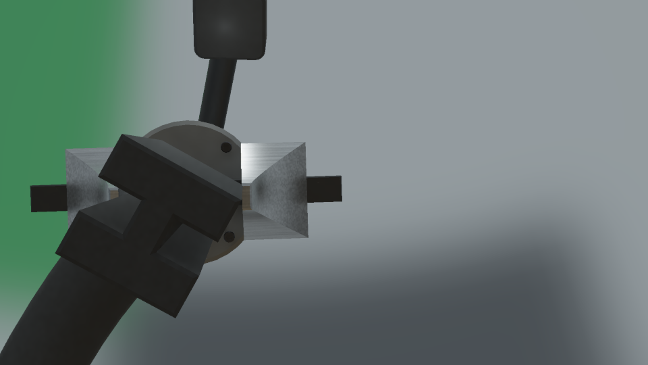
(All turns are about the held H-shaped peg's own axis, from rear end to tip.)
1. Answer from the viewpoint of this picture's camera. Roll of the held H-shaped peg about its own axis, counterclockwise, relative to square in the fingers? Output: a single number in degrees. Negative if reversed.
-31

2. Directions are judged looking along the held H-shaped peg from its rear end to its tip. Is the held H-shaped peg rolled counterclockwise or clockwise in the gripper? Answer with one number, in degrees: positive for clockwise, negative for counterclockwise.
-31

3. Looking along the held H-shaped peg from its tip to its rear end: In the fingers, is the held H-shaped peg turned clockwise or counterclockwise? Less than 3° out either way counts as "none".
Clockwise
